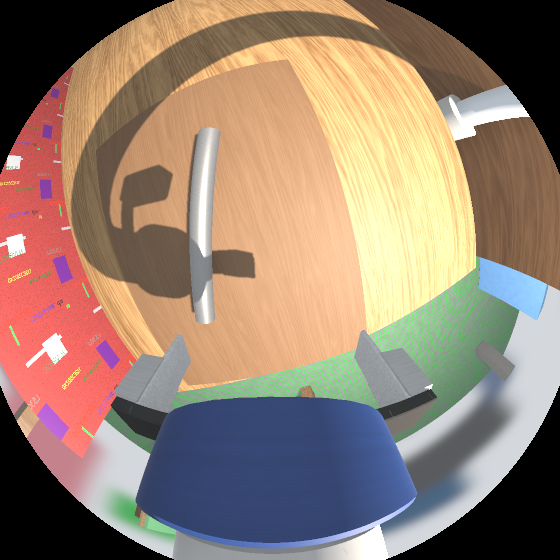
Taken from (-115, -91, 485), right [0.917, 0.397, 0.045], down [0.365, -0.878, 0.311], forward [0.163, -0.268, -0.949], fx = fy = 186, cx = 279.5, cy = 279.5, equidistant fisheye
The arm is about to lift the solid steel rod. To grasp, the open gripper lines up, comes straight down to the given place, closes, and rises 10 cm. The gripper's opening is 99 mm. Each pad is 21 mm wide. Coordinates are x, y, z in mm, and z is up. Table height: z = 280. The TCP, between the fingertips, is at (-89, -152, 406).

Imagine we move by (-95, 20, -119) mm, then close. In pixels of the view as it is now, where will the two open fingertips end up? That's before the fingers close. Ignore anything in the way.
(162, 238) and (242, 231)

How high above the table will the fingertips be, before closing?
6 mm

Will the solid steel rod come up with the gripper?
Yes.

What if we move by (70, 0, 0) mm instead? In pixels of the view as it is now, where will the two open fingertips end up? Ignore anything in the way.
(296, 383) and (417, 360)

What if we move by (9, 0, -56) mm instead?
(221, 311) and (339, 307)

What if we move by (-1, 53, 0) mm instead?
(204, 265) and (402, 263)

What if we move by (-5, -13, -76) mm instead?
(210, 306) and (313, 304)
